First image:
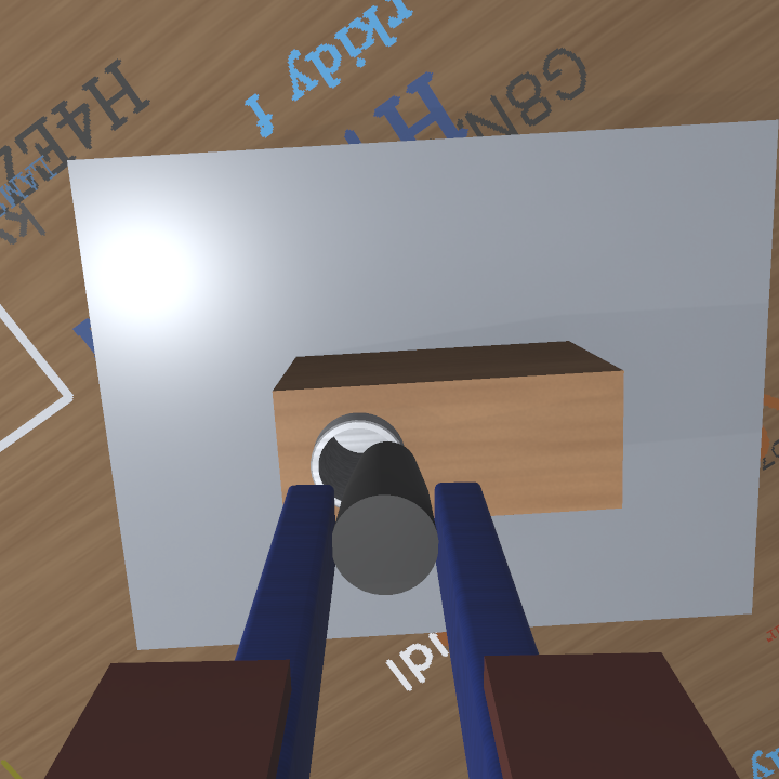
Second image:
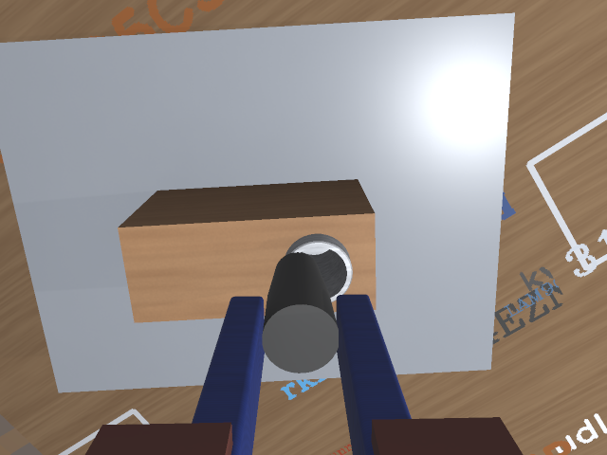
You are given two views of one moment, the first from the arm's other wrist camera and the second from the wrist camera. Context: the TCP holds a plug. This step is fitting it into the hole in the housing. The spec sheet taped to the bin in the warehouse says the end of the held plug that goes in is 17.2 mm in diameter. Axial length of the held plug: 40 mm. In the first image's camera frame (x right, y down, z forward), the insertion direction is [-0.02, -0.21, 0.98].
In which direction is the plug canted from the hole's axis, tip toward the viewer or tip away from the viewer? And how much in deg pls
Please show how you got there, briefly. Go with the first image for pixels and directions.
Tip at [387, 470]
30 mm back along its center line: [385, 522]
If it were straight, that would be at [389, 522]
The difference has a component of 0.4 px away from the viewer
At about 5.14 px/mm, that's 0.4 / 5.14 = 0.1 mm
Its back end leans asin(0.1 / 30) = 0° that way
Answer: 0 degrees
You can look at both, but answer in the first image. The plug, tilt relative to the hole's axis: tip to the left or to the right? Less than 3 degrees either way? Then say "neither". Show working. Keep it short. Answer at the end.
Tip at [387, 470]
30 mm back along its center line: [385, 522]
If it were straight, that would be at [389, 522]
The difference has a component of 3.9 px to the left
At about 5.47 px/mm, that's 3.9 / 5.47 = 0.7 mm
Its back end leans asin(0.7 / 30) = 1° that way, so its tip points to the right
Answer: neither
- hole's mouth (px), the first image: [358, 467]
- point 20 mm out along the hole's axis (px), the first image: [355, 499]
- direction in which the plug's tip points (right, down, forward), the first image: [0.01, -0.21, 0.98]
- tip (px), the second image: [296, 272]
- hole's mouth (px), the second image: [317, 274]
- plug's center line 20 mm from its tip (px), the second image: [298, 301]
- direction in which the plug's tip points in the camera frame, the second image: [-0.03, -0.31, 0.95]
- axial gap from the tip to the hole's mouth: 0.3 mm
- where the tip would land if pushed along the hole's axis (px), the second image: [296, 272]
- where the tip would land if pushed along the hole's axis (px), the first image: [387, 469]
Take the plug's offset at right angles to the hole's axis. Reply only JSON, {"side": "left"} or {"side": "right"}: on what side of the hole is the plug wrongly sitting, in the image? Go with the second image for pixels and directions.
{"side": "left"}
